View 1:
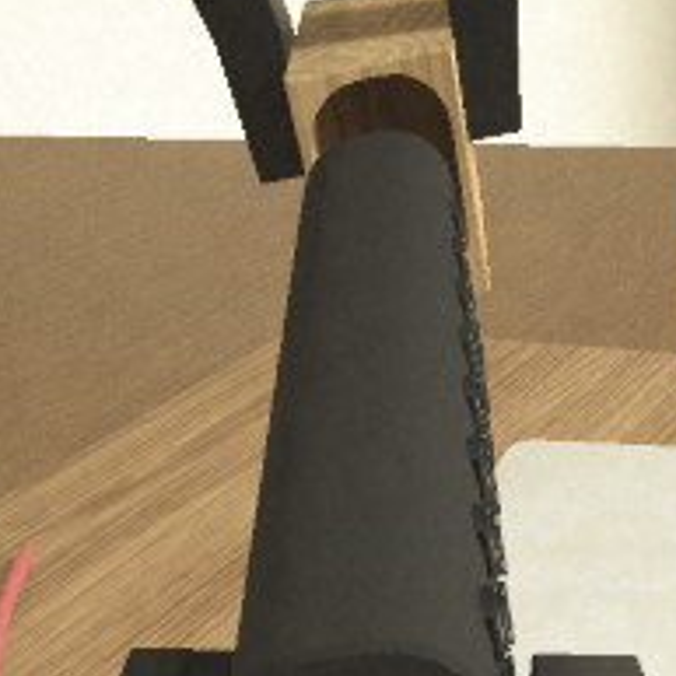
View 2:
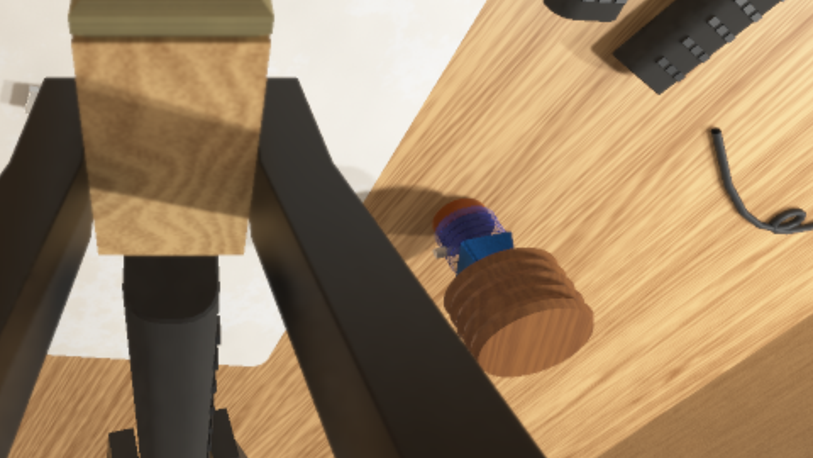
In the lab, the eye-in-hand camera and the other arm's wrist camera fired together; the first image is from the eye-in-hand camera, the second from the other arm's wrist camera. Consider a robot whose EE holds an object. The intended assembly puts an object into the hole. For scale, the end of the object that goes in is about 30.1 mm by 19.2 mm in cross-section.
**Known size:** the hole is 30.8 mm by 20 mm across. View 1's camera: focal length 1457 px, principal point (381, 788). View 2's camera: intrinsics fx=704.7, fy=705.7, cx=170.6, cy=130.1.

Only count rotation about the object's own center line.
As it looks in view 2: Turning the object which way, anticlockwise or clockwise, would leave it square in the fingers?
anticlockwise
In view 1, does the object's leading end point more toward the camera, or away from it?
away
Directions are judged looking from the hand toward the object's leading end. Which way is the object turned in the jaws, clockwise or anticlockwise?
anticlockwise
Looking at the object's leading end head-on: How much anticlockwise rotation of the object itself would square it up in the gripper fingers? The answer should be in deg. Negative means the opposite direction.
12
